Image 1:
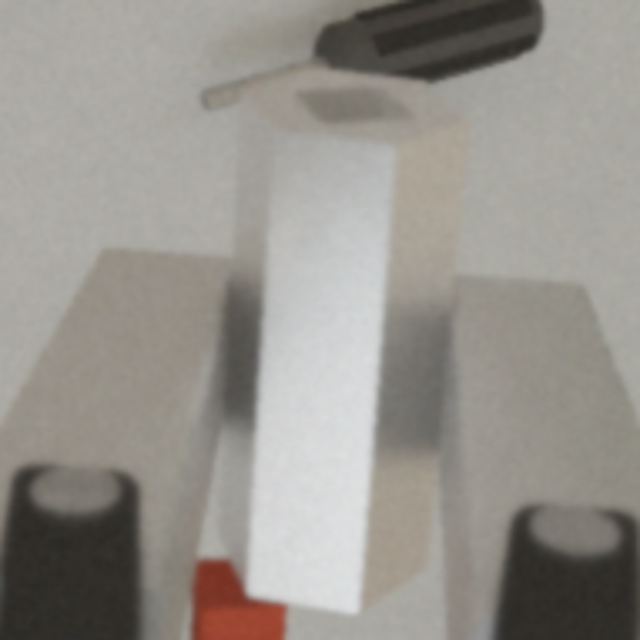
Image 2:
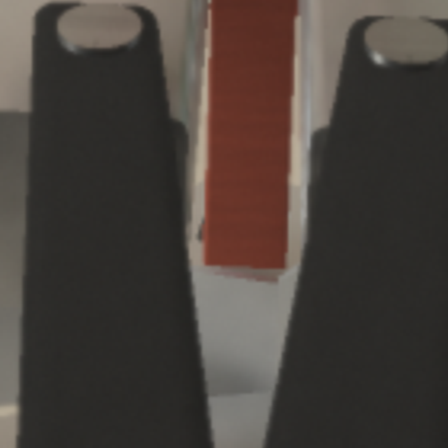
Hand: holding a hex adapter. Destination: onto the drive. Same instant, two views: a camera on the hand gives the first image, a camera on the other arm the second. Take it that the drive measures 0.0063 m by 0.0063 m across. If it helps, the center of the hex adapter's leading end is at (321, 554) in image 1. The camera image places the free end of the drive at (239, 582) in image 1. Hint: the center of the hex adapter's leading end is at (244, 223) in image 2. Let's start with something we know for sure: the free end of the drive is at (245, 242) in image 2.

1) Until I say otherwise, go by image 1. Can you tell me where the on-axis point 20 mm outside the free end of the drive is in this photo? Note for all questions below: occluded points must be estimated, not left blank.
(253, 336)

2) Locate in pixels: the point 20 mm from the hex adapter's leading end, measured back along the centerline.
(339, 308)

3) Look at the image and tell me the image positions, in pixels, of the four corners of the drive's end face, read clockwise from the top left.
(192, 559), (276, 555), (288, 605), (201, 609)

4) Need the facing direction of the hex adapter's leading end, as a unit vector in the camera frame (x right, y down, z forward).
[-0.06, 0.95, 0.31]

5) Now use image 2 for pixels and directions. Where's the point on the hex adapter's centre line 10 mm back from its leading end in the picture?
(240, 332)

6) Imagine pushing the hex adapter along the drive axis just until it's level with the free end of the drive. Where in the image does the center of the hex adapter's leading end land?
(244, 199)

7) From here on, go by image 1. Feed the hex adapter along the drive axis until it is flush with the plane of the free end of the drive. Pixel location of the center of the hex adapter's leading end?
(319, 579)

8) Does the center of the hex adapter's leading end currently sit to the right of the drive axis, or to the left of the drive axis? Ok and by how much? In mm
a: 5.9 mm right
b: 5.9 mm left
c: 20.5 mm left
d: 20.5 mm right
a

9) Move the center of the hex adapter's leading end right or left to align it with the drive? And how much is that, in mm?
5.9 mm left

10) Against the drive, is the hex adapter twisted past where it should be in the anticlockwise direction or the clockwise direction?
anticlockwise

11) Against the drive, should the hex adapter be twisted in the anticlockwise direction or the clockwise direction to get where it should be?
clockwise

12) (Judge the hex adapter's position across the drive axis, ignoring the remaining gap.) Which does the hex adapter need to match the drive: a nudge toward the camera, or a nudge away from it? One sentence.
It needs a nudge toward the camera.
